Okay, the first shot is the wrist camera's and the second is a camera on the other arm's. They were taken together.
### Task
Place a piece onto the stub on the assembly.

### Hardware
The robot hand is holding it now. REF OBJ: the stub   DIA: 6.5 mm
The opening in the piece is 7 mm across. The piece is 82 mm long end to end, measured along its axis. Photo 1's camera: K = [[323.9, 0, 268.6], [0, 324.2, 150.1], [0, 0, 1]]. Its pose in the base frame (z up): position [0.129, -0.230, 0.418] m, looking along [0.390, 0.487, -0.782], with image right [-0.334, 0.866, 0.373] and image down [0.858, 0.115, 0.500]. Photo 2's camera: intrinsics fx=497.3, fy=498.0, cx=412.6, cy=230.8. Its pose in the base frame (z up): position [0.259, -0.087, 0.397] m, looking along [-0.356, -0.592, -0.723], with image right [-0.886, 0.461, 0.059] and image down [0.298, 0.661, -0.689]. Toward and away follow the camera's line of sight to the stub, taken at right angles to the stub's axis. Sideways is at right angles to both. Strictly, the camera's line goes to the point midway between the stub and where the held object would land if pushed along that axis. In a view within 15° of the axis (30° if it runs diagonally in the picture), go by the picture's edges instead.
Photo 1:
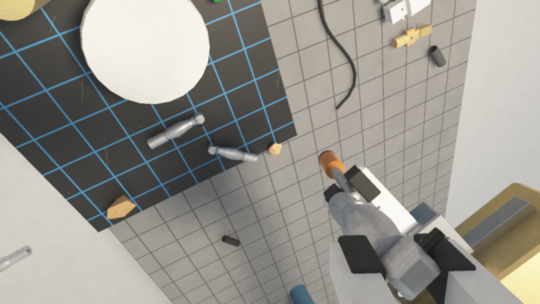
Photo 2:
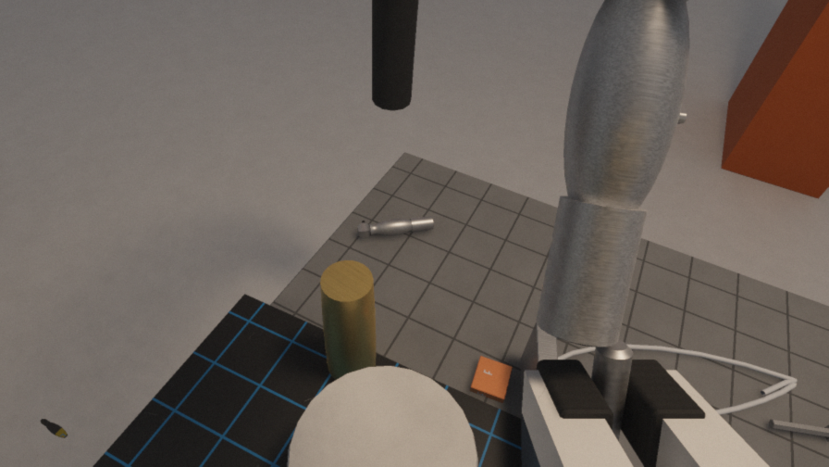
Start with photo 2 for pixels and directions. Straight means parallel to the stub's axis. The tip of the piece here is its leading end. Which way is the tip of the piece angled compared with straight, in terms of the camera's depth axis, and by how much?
Toward the camera, 11°
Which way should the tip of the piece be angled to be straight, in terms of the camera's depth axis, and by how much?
Away from the camera, 11°
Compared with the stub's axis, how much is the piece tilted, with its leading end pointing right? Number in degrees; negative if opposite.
-4
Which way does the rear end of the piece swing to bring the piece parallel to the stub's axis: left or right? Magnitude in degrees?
Left, 4°
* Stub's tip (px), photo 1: (354, 199)
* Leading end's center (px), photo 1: (342, 206)
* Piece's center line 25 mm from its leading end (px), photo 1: (356, 219)
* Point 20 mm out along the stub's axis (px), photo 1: (366, 216)
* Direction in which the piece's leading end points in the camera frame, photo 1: [0.00, -0.04, 1.00]
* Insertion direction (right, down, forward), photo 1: [-0.01, -0.25, 0.97]
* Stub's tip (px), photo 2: (614, 344)
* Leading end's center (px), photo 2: (575, 331)
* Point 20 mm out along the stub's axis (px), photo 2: (630, 241)
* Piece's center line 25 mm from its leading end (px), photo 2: (603, 198)
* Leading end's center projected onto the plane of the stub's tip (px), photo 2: (574, 338)
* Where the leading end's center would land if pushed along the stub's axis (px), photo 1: (341, 205)
